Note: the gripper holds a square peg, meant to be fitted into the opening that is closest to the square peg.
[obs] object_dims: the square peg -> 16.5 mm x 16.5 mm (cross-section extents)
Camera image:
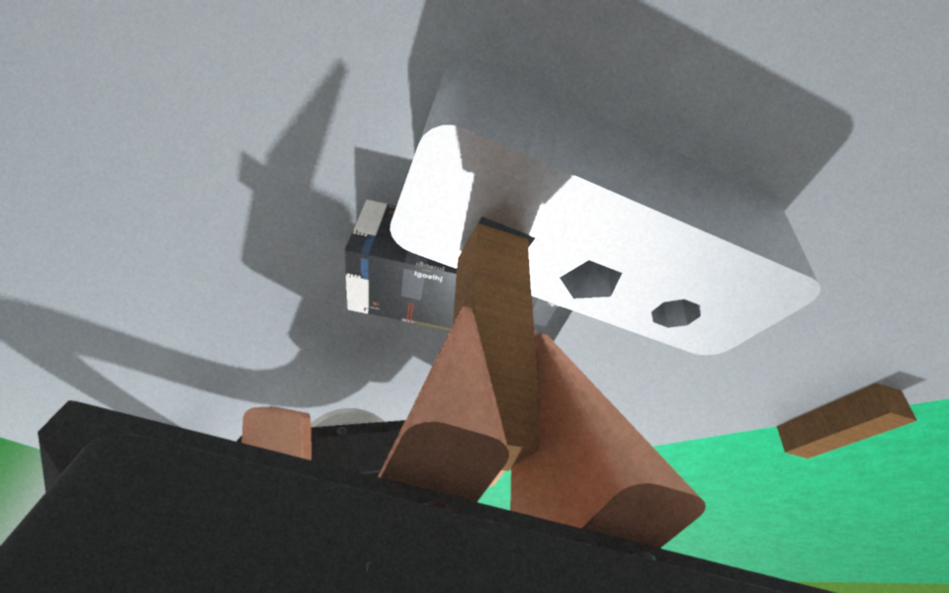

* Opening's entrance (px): (497, 246)
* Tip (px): (491, 249)
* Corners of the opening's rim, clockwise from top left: (481, 216), (536, 237), (510, 272), (460, 254)
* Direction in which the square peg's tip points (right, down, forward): [0.04, -0.79, 0.61]
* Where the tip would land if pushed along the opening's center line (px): (492, 246)
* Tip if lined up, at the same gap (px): (496, 248)
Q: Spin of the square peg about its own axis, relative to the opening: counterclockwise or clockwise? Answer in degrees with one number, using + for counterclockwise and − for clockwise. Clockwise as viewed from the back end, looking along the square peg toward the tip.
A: -1
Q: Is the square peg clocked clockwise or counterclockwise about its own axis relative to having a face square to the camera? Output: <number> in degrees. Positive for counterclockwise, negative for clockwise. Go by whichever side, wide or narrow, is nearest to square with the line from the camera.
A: -24
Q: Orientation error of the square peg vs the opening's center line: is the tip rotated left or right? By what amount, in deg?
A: Left, 5°
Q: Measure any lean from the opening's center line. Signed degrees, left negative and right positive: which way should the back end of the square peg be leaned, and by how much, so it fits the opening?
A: -5°
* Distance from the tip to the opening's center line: 1.6 mm
